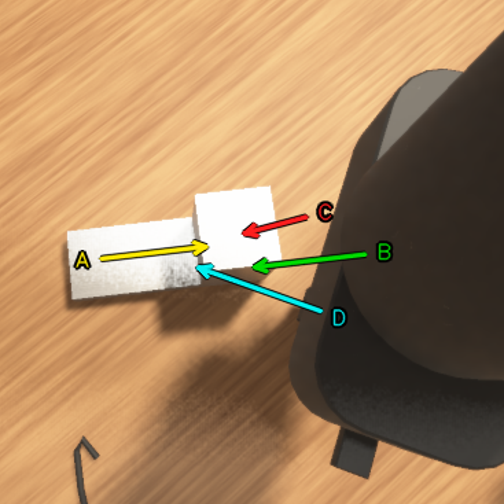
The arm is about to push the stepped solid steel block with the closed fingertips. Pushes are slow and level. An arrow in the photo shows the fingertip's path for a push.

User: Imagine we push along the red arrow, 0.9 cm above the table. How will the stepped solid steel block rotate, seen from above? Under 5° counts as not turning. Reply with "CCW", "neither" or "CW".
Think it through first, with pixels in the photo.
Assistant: The push goes from (305, 217) to (245, 233).
In the photo, it goes mostly left.
The center of mass is at (203, 245). Projected to the push's height, it's at (202, 249).
The push's line passes through the center of mass.
Pushing left, through the center of mass, slides it with almost no turn.
Answer: neither
